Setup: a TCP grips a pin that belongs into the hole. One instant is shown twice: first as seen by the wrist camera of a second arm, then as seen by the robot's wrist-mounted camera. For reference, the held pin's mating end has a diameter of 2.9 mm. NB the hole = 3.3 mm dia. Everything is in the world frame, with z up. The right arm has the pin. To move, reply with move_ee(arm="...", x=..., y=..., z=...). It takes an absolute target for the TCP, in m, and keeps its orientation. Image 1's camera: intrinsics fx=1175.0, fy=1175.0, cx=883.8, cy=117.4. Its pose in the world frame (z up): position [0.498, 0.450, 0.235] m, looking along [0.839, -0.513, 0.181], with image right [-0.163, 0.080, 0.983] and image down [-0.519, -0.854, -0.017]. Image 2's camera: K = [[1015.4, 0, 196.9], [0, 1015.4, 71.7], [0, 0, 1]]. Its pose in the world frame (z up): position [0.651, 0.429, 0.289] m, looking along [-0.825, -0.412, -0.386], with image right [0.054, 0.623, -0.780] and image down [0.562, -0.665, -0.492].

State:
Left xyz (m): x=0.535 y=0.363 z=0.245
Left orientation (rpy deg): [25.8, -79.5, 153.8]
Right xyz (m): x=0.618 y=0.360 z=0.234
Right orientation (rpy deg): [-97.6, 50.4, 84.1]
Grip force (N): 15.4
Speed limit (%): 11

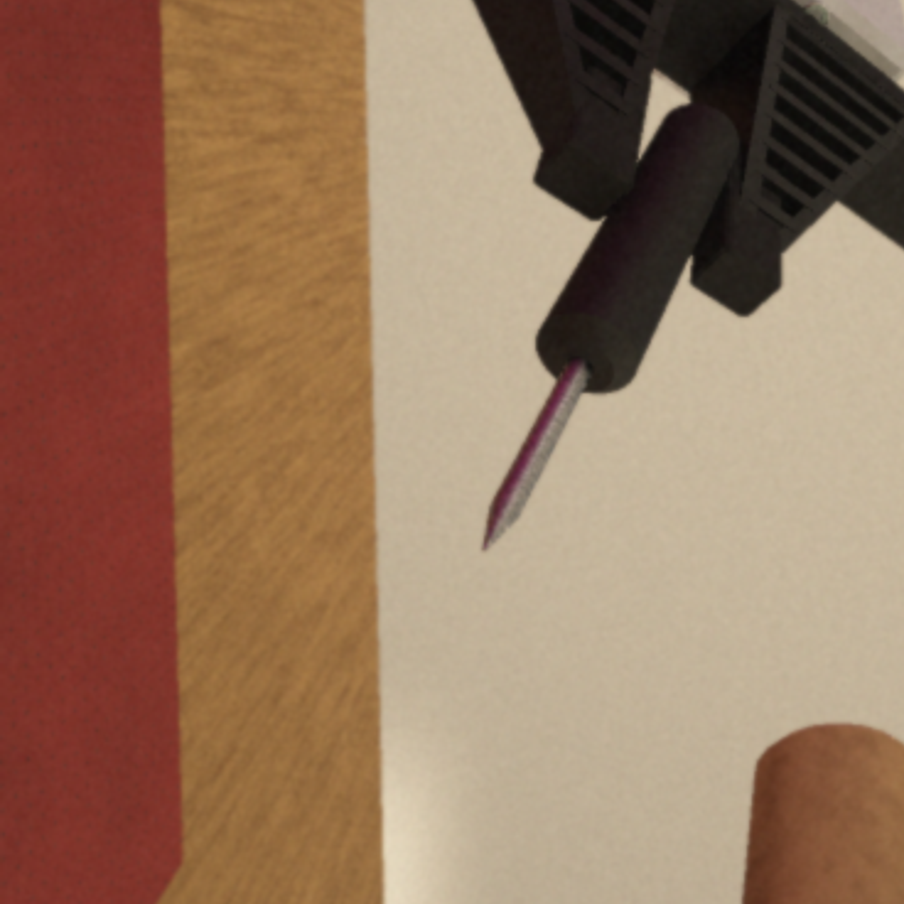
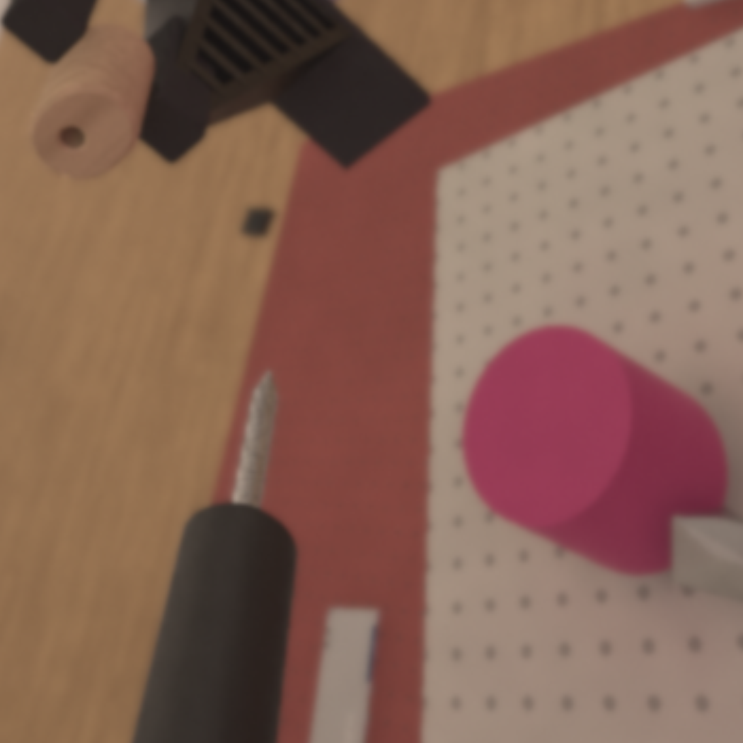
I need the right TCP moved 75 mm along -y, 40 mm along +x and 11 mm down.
move_ee(arm="right", x=0.658, y=0.285, z=0.223)

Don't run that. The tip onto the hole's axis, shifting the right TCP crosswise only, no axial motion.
move_ee(arm="right", x=0.613, y=0.359, z=0.266)
